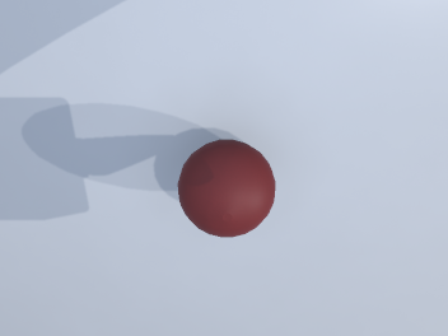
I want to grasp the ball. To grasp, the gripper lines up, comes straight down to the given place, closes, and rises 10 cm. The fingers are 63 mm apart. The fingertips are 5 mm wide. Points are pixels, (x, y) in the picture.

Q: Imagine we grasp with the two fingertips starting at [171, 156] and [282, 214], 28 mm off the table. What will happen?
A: It's held firmly, and lifts cleanly.
